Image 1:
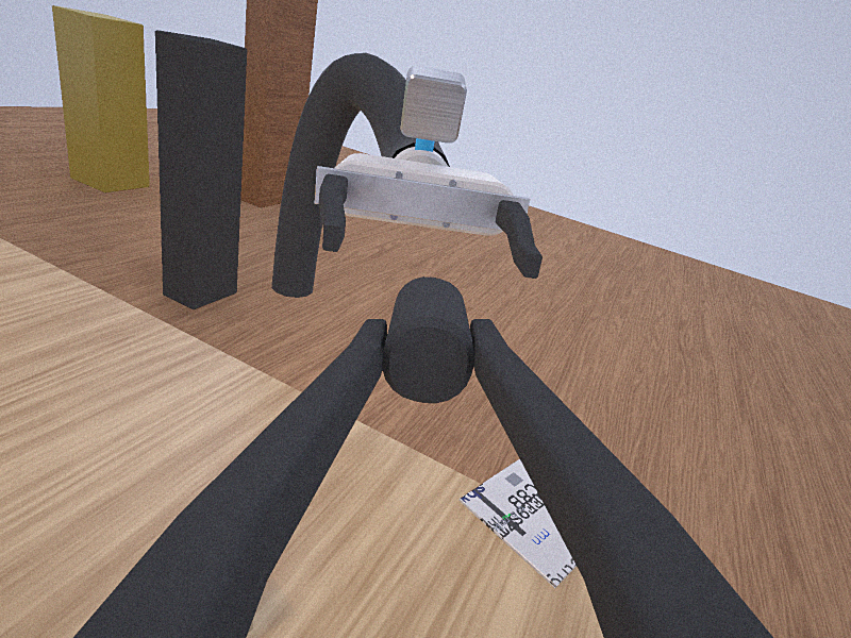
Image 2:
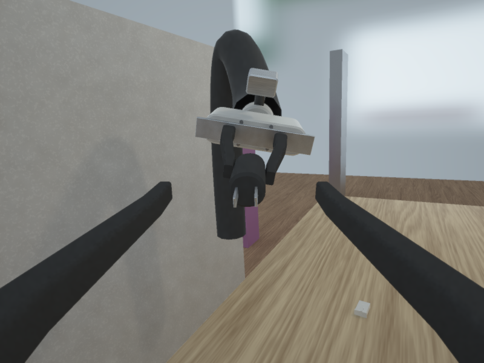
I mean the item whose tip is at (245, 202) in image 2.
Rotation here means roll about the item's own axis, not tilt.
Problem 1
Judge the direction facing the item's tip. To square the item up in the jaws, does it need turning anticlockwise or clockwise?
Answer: clockwise

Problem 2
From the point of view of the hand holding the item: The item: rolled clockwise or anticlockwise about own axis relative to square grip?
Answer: clockwise

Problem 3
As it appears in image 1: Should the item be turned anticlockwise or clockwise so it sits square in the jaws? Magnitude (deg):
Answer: anticlockwise, 12°

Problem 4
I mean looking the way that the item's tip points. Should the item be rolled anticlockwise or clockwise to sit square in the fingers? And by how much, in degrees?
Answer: anticlockwise, 12°

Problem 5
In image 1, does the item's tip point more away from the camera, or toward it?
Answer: away
